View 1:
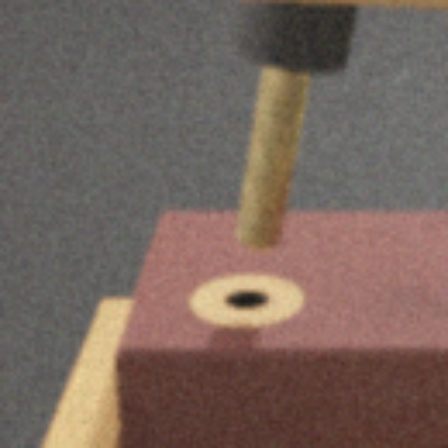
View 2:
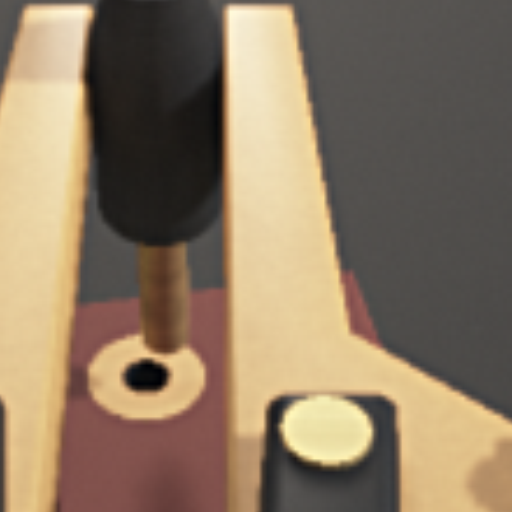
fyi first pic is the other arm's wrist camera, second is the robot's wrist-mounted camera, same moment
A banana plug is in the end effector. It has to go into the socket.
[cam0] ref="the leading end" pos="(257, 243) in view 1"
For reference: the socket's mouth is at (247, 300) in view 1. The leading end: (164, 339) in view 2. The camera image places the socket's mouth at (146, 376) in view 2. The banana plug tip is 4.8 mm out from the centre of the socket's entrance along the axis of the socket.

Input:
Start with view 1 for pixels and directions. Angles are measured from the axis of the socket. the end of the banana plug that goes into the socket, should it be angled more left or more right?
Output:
right
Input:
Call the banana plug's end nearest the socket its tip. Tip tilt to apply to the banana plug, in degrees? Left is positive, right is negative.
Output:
-10°
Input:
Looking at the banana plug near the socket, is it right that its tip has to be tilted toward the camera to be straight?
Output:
Yes
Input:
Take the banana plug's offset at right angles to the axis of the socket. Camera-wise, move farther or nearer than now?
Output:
Nearer
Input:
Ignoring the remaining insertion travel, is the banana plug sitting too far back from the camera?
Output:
Yes.
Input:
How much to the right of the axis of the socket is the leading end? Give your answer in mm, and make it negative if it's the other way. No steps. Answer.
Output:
1.1
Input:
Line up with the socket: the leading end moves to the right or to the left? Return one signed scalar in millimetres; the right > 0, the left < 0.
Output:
-1.1
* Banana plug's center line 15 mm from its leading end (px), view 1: (284, 86)
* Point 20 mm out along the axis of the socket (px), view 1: (240, 85)
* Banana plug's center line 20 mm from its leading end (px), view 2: (159, 179)
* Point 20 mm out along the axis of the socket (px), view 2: (141, 191)
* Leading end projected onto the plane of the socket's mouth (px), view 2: (165, 382)
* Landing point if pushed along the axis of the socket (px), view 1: (259, 292)
